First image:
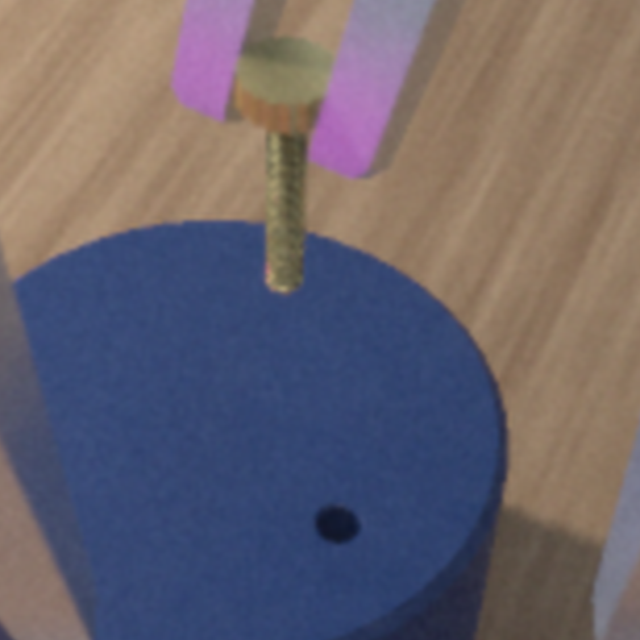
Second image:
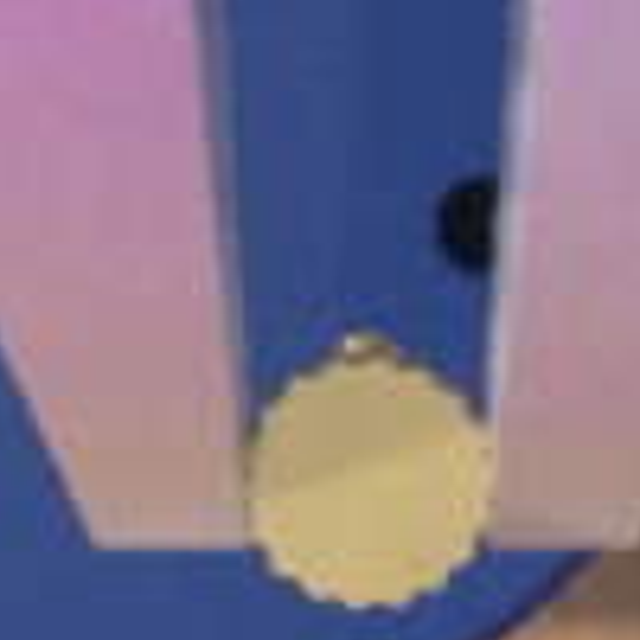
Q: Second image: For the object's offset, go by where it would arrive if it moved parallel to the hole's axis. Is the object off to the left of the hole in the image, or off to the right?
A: It's off to the left.
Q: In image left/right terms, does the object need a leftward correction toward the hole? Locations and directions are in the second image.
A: No
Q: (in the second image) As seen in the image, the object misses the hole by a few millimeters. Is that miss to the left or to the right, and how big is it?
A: To the left, 6.7 mm
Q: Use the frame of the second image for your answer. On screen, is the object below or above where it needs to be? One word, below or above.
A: below
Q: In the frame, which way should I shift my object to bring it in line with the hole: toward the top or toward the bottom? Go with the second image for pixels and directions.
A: top
